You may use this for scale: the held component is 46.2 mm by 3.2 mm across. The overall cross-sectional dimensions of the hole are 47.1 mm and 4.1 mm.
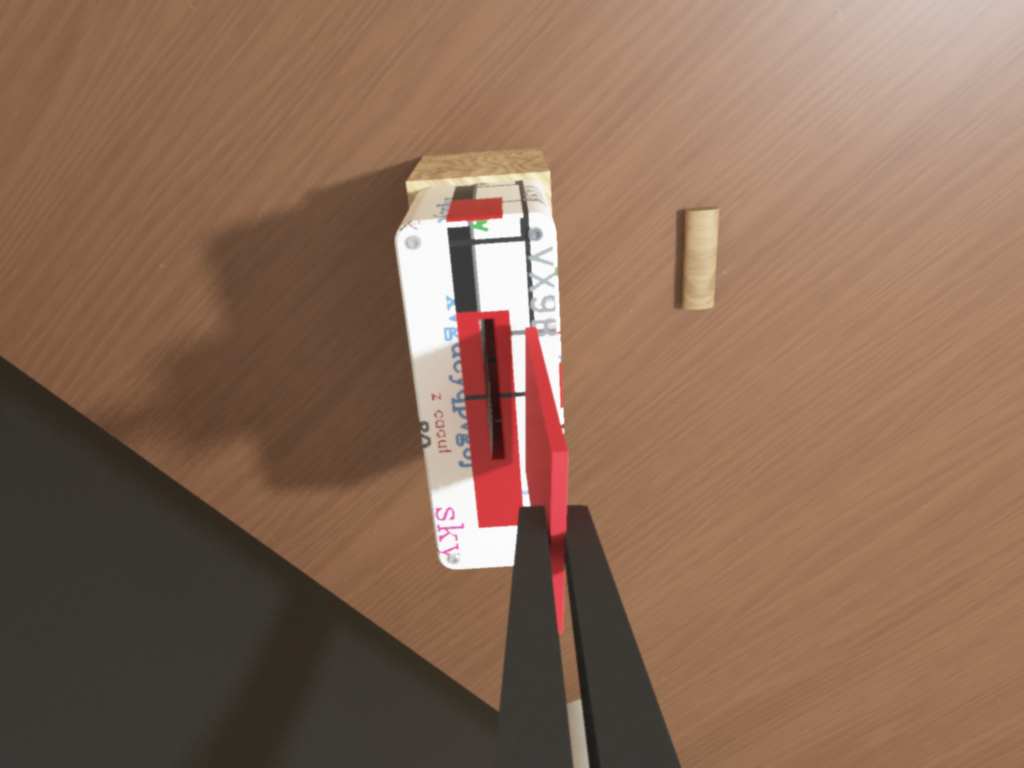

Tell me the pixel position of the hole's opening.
(492, 393)

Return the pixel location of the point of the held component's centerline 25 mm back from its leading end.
(538, 443)

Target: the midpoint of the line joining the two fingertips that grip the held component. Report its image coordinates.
(552, 513)

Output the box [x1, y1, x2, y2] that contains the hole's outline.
[479, 319, 504, 460]

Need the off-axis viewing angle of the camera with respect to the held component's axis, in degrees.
27

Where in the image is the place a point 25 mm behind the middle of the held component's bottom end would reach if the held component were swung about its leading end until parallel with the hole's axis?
(534, 443)

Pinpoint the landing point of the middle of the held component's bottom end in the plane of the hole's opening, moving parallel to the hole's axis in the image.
(529, 389)

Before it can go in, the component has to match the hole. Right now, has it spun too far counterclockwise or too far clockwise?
clockwise

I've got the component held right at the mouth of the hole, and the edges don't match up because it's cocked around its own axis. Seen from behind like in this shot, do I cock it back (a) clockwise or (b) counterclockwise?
b

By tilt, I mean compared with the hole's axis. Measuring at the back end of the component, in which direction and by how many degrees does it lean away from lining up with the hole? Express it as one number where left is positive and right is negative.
-2°

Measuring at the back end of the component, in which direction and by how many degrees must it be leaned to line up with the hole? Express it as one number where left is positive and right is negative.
+2°

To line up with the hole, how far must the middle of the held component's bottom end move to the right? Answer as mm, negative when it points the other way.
-11.0

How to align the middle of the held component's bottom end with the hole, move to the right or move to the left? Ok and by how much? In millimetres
11.0 mm left

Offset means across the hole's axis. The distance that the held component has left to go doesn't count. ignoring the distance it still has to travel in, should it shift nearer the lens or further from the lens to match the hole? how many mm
further from the lens, 0.8 mm

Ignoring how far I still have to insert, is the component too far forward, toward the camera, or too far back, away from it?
It's too far forward.

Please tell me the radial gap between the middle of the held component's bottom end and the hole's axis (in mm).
11.1
